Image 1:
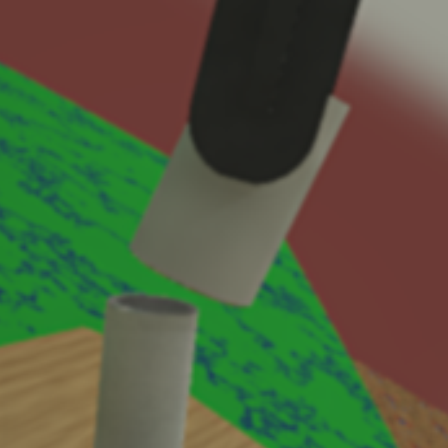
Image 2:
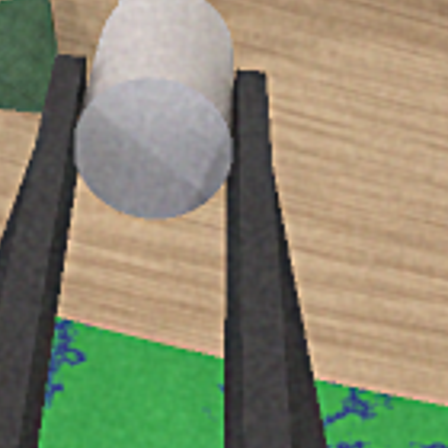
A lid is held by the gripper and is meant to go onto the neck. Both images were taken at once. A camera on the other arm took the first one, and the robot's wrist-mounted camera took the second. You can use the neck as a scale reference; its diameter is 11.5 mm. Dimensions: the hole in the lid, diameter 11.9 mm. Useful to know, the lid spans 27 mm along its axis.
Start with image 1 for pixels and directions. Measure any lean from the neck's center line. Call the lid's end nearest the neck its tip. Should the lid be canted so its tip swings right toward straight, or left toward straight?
Right

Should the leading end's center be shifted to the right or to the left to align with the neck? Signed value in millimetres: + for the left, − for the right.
+4

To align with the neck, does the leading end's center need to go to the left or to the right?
left

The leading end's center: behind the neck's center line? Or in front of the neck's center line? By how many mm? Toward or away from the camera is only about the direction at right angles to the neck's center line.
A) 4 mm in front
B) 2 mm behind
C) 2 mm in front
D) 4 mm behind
C
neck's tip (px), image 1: (152, 303)
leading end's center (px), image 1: (190, 276)
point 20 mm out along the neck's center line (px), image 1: (169, 142)
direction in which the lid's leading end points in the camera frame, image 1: [-0.43, 0.86, 0.29]
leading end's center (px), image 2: (166, 50)
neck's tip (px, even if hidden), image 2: (157, 53)
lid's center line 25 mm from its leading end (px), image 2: (153, 142)
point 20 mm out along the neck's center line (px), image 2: (147, 168)
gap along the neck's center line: 4 mm
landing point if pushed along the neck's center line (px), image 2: (167, 28)
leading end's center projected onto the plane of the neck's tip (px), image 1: (186, 309)
